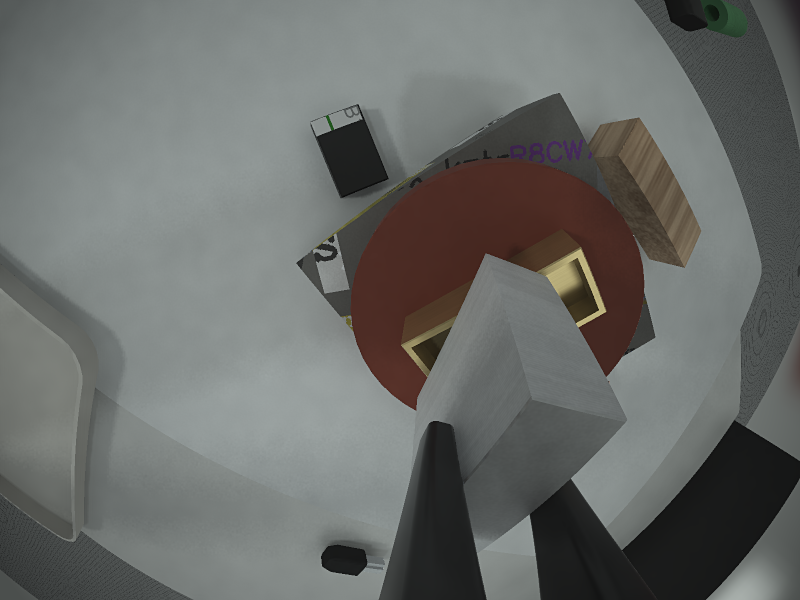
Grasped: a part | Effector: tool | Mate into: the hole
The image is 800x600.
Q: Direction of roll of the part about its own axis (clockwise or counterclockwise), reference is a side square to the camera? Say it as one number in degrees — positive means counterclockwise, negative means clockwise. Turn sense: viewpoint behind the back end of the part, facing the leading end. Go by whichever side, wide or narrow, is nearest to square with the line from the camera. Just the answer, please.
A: -31
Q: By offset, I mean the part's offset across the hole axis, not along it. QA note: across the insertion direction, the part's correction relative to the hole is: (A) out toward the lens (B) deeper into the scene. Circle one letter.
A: A
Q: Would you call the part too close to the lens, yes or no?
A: No
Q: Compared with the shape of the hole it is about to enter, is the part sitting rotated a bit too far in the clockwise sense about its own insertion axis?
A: No
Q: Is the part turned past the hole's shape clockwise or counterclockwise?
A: counterclockwise
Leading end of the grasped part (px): (476, 343)
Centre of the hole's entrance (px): (507, 329)
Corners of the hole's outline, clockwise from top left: (410, 347), (577, 257), (599, 310), (444, 388)
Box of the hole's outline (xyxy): [410, 257, 599, 388]
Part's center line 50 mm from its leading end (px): (493, 480)
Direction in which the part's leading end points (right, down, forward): [0.10, -0.47, 0.88]
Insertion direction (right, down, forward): [0.10, -0.47, 0.88]
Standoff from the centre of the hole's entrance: 0 mm
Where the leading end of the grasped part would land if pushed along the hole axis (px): (476, 343)
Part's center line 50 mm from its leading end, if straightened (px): (493, 479)
